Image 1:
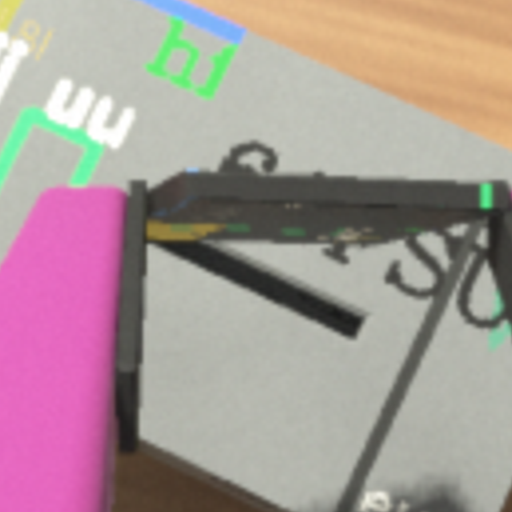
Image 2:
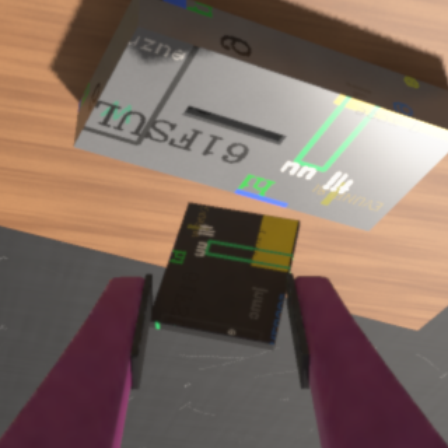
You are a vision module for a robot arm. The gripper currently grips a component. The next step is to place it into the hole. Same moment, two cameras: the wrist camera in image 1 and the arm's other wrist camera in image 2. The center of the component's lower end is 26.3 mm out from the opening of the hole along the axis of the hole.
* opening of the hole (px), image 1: (247, 275)
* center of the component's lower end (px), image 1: (239, 229)
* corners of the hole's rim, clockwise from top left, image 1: (141, 211), (365, 317), (355, 340), (130, 234)
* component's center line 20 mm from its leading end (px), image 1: (303, 207)
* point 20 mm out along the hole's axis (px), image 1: (252, 233)
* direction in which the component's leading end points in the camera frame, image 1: [-0.18, 0.07, 0.98]
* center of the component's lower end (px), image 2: (244, 213)
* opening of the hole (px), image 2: (234, 125)
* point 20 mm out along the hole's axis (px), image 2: (237, 193)
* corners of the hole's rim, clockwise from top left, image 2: (188, 107), (283, 136), (278, 143), (184, 113)
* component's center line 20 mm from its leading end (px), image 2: (224, 286)
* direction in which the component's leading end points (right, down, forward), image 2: [0.22, -0.63, 0.74]
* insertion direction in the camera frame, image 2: [-0.01, -0.74, 0.68]
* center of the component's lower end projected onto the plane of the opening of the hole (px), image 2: (240, 122)
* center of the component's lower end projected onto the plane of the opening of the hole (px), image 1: (234, 285)

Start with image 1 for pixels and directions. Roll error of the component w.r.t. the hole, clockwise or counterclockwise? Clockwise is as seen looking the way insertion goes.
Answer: counterclockwise

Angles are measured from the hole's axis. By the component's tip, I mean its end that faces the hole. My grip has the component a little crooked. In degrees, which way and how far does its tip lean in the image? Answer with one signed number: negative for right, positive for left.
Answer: 13.1°

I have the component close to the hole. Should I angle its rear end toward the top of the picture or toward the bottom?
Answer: Top

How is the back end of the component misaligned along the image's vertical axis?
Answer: Tilted down
